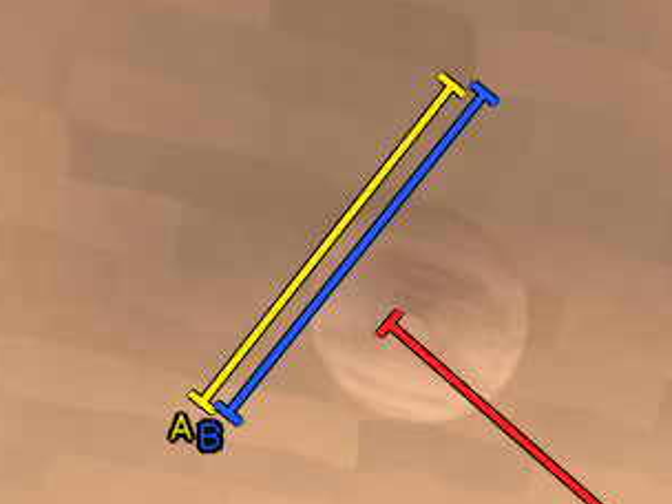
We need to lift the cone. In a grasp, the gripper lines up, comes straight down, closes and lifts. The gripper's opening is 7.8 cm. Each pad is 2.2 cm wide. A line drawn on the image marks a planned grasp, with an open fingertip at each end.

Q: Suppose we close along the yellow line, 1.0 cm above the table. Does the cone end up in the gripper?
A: No.
